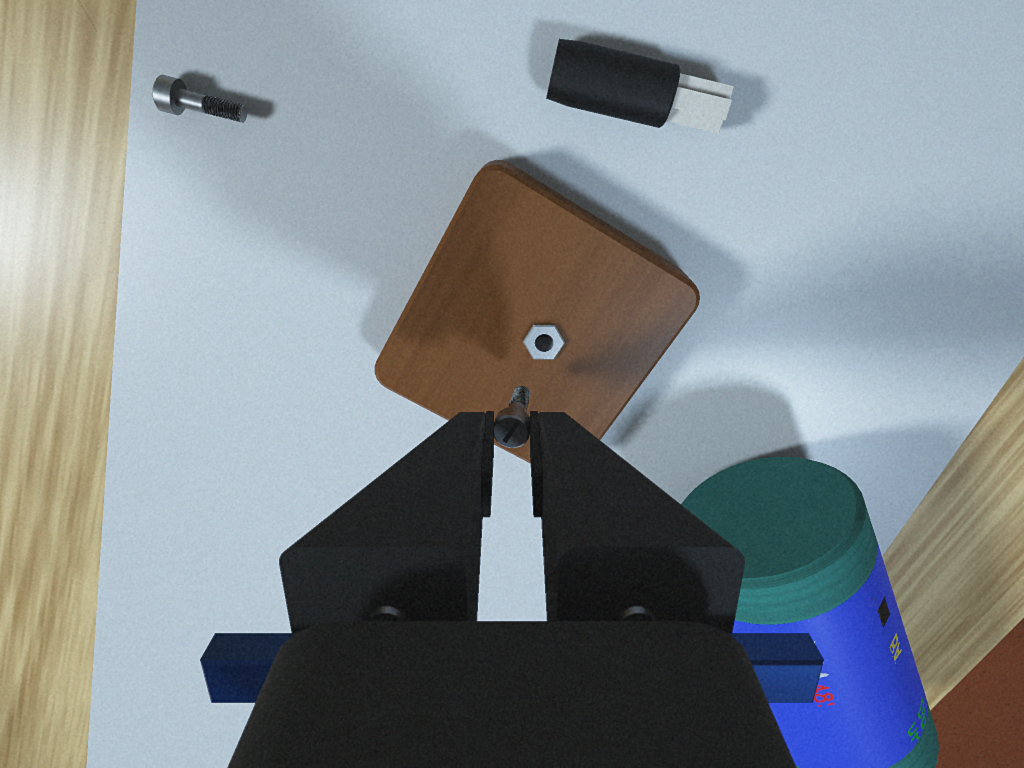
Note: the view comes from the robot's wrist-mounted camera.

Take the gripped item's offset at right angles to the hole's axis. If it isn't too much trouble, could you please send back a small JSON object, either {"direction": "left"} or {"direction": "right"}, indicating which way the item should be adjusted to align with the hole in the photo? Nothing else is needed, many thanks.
{"direction": "right"}
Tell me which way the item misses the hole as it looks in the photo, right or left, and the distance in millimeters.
Left, 6.3 millimeters
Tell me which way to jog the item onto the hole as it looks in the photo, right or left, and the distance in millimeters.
Right, 6.3 millimeters
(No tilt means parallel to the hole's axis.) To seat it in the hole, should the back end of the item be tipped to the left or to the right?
right
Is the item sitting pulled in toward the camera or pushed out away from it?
Pushed out away from the camera, 10.6 mm.
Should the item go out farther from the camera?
No
